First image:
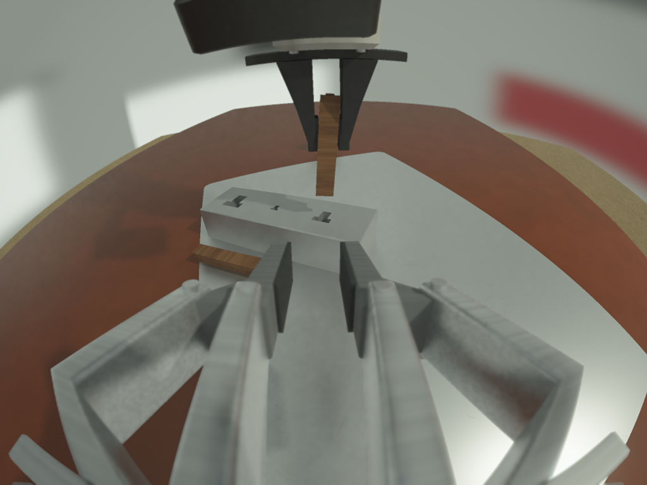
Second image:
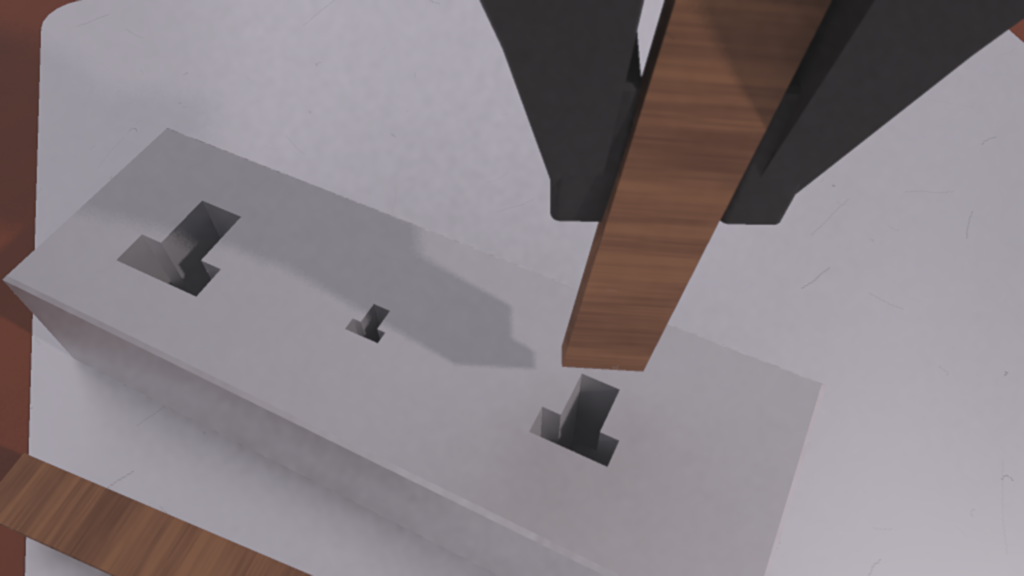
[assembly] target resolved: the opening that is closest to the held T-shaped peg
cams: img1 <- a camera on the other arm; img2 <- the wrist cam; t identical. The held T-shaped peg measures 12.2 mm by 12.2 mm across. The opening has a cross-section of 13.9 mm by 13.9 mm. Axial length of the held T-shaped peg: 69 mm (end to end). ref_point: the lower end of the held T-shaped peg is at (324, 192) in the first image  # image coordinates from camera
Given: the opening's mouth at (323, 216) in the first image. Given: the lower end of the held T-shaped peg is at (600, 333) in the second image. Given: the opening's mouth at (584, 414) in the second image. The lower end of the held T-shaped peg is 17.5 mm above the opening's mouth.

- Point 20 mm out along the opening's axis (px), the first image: (322, 191)
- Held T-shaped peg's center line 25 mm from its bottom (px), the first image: (326, 159)
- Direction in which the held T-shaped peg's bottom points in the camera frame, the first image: [-0.06, 0.78, 0.62]
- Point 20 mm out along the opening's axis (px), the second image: (594, 352)
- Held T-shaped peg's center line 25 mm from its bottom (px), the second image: (637, 235)
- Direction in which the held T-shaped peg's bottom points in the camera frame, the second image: [-0.09, 0.54, 0.84]
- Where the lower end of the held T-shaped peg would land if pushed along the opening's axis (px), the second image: (592, 388)
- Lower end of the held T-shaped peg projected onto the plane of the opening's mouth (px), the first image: (325, 213)
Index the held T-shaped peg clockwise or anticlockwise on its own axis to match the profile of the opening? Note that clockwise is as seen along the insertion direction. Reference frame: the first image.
Clockwise
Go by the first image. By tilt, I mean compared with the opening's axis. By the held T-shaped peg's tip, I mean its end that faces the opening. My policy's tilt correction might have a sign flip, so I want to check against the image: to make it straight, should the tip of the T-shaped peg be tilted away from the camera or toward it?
The tip should be tilted toward the camera.
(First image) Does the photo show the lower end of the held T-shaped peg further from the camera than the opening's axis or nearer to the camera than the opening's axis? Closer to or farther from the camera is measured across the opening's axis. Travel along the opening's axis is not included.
Further
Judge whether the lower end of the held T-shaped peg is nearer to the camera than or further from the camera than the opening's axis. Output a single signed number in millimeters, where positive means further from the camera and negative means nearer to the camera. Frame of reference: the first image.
4.9
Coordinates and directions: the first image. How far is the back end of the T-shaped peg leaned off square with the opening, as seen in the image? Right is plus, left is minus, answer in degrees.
5°
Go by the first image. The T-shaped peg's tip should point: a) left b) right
b
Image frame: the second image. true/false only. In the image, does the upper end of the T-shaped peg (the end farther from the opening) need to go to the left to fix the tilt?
true
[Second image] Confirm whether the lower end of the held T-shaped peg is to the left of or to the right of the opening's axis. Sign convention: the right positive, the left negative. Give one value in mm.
0.5
